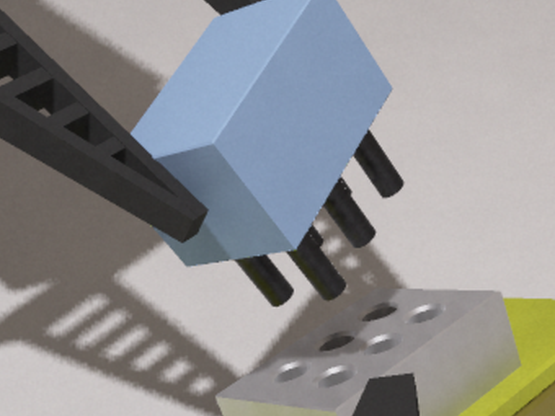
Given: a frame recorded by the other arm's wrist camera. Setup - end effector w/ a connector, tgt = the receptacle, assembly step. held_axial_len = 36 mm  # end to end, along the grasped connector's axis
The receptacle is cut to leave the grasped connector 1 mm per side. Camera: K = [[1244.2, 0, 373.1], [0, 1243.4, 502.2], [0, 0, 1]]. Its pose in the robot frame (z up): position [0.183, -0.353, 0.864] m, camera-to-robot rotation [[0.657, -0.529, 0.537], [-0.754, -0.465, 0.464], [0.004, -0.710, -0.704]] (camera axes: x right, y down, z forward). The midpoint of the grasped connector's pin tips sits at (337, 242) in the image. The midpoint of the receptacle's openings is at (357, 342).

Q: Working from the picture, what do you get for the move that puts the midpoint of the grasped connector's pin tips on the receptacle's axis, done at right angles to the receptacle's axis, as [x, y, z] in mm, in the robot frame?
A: [0.0, 3.4, -1.5]
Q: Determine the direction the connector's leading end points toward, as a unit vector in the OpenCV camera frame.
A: [0.52, 0.59, 0.61]
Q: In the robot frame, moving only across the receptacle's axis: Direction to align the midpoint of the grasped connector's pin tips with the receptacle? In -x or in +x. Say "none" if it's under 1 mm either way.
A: none
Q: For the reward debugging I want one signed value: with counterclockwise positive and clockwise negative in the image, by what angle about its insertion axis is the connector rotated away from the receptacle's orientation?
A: 8°
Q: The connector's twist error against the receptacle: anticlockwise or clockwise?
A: The twist error is anticlockwise.
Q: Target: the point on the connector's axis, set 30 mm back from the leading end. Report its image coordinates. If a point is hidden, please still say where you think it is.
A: (234, 103)
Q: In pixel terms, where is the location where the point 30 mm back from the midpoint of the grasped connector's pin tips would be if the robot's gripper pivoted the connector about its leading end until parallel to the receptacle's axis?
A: (278, 67)
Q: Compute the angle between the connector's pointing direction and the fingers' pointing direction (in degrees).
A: 40 degrees
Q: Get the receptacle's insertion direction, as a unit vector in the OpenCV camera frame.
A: [0.30, 0.84, 0.46]
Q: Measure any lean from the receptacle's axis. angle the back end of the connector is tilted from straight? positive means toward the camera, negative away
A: +13°
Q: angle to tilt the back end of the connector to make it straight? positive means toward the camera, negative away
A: -13°
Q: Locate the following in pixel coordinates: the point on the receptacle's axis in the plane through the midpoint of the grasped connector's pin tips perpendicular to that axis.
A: (323, 242)
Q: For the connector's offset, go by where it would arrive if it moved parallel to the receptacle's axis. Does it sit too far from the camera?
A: No.
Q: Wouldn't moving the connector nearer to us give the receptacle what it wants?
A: No
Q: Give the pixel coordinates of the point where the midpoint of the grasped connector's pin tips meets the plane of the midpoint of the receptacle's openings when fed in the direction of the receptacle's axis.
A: (371, 343)
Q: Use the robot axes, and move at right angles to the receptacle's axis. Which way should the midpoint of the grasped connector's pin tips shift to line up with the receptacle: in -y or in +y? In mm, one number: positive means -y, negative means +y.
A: -3
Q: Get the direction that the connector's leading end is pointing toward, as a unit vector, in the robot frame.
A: [0.36, -0.38, -0.85]
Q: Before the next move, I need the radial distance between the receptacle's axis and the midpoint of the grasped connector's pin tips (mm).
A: 4 mm
